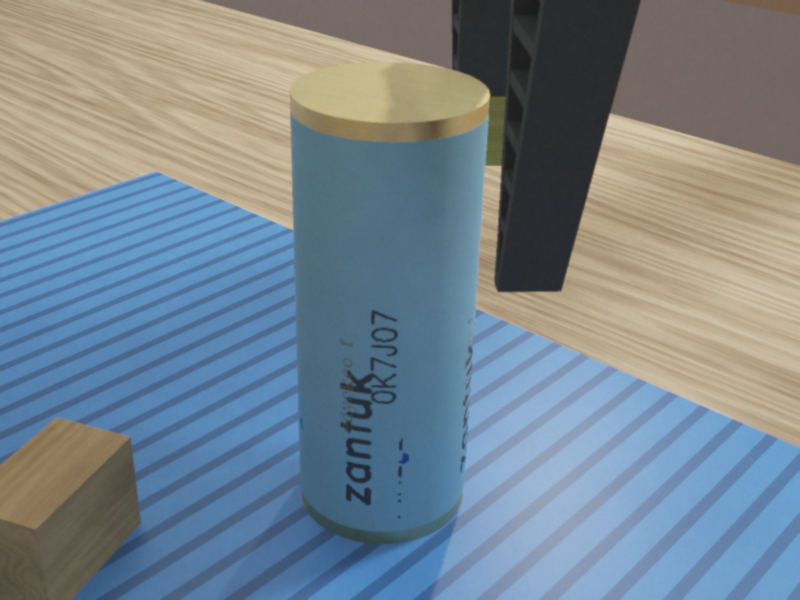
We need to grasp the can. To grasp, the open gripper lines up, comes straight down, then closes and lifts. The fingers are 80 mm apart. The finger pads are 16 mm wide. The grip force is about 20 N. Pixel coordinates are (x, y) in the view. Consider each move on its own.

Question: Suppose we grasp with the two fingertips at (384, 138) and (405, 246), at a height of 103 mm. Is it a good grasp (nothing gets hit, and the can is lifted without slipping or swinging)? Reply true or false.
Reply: true

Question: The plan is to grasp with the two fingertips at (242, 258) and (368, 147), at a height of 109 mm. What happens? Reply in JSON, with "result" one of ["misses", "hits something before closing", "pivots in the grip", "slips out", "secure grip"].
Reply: {"result": "hits something before closing"}

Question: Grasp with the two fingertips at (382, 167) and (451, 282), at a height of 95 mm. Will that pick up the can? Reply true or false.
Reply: true
